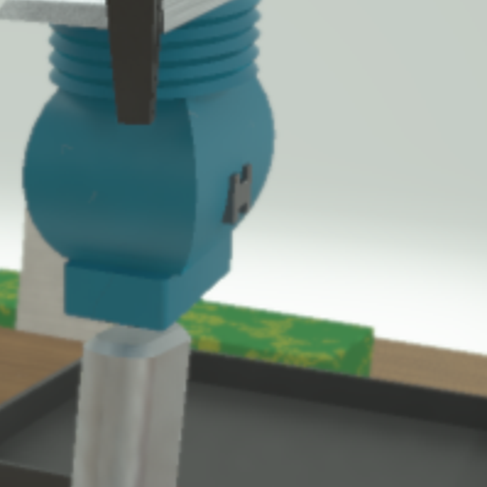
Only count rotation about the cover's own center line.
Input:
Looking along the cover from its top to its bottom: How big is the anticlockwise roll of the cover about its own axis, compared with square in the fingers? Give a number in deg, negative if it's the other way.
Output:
-14

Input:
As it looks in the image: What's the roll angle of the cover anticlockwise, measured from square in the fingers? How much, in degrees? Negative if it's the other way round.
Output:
-14
